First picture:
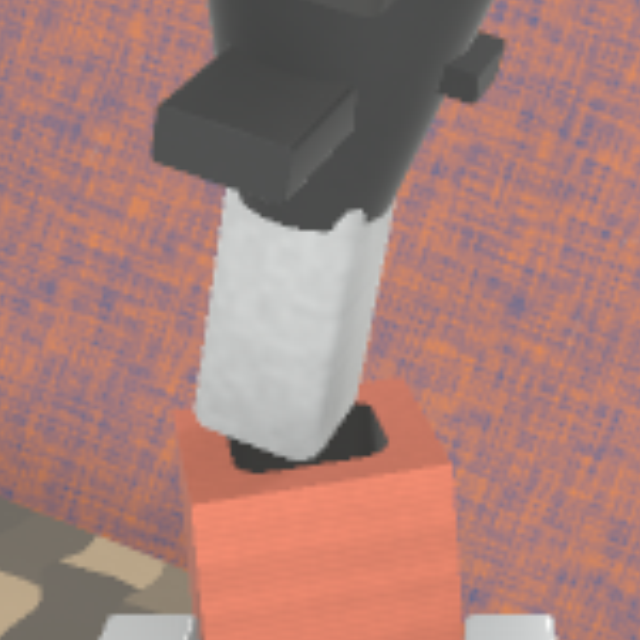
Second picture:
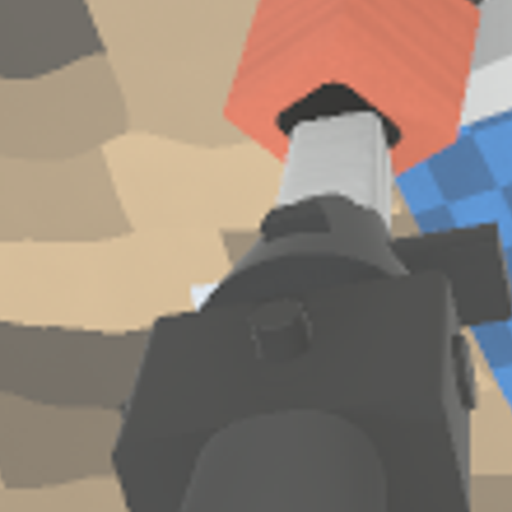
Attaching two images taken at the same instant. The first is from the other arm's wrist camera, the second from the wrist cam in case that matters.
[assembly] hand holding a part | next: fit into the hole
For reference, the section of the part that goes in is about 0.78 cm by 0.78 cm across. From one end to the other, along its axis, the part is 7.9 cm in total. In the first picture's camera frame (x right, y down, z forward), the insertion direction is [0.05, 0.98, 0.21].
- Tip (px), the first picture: [276, 408]
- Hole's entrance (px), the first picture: [305, 435]
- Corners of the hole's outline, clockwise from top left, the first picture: [221, 419], [367, 398], [394, 452], [237, 477]
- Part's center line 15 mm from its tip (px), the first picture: [313, 192]
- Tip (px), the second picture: [343, 155]
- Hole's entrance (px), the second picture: [338, 128]
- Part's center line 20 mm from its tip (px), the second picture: [325, 272]
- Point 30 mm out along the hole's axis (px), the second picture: [265, 415]
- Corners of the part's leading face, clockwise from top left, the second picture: [288, 122], [378, 106], [398, 188], [309, 203]
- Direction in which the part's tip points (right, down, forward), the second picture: [0.01, -0.37, 0.93]
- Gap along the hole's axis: 2 mm
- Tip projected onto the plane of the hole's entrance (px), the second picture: [347, 140]
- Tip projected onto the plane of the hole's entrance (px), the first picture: [278, 436]
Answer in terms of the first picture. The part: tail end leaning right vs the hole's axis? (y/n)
Yes
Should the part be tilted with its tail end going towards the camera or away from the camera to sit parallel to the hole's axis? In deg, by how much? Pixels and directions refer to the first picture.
Away, 18.0°
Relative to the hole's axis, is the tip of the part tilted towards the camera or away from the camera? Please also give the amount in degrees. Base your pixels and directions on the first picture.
Away, 18.0°
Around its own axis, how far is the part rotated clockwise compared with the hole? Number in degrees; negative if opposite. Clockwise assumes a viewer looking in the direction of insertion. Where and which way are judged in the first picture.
31.2
